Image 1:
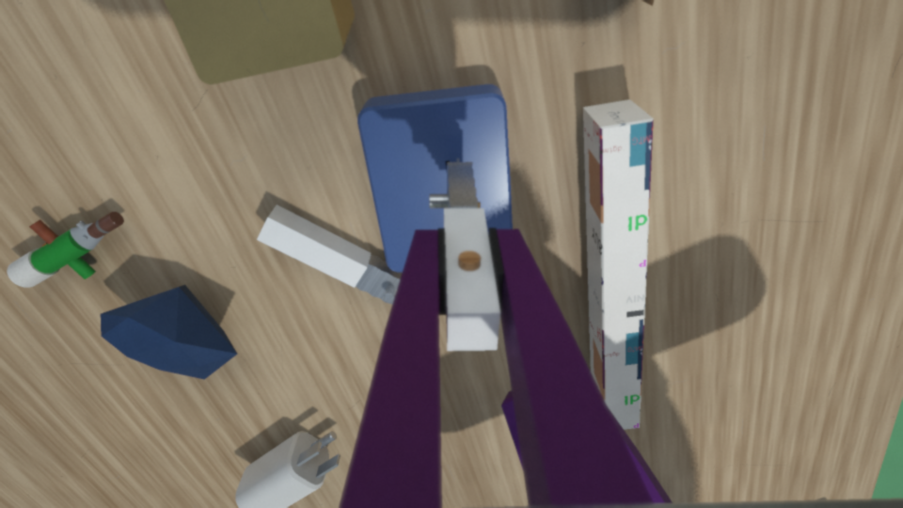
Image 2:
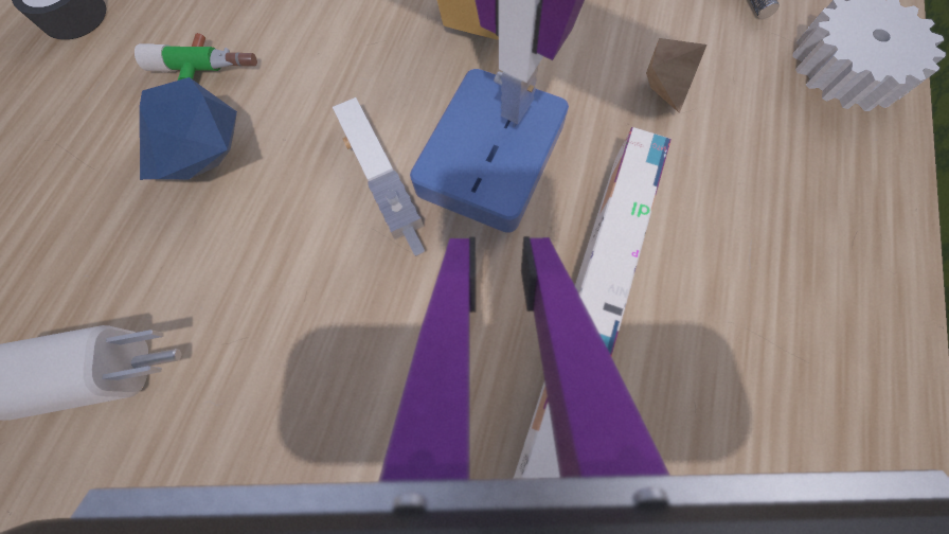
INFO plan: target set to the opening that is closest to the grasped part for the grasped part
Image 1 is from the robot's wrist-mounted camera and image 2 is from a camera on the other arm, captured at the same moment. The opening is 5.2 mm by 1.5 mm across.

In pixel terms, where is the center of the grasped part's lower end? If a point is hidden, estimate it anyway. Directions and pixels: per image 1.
(457, 163)
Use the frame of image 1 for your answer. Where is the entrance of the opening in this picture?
(448, 167)
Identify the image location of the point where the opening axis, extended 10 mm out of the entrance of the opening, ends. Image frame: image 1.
(447, 178)
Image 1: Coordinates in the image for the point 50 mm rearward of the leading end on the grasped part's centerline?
(465, 248)
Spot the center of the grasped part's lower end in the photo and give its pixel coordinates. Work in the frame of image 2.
(516, 123)
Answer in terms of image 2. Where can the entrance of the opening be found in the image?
(507, 123)
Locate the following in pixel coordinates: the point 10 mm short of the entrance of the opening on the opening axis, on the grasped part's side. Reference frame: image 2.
(508, 108)
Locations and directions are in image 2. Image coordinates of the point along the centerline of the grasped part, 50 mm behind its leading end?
(522, 40)
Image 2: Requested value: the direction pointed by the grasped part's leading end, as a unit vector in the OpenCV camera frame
[0.03, 0.23, 0.97]
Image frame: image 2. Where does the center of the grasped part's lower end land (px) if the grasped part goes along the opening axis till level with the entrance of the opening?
(516, 124)
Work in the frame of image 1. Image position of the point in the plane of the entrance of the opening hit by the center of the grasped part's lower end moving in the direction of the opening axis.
(457, 163)
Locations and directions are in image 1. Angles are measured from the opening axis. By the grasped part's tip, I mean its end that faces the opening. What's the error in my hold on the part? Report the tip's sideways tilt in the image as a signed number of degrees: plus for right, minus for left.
-1.6°
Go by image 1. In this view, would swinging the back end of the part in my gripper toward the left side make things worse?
No
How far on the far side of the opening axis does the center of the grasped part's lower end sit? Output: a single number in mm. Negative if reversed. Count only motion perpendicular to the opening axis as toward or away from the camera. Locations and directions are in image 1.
-1.6
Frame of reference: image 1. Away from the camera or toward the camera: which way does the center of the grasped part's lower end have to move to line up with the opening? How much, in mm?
Away, 1.6 mm
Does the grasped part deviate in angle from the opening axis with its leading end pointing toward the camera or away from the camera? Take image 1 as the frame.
Toward
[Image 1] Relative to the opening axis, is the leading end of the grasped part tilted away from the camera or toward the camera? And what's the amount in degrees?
Toward, 5.7°
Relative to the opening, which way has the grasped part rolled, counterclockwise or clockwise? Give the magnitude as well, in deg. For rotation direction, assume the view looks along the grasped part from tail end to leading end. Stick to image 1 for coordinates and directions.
Clockwise, 6.7°
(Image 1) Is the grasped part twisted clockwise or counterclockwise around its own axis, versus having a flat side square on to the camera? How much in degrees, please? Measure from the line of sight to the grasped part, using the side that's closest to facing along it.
Clockwise, 5.8°
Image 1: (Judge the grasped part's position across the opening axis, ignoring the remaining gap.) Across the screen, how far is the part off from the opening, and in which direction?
3.4 mm to the right
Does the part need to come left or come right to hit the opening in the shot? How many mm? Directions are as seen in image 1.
Left, 3.4 mm
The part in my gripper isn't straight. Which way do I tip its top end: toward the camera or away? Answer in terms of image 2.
Away from the camera.
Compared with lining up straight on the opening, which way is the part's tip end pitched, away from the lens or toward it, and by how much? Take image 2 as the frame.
Away from the lens, 5.9°
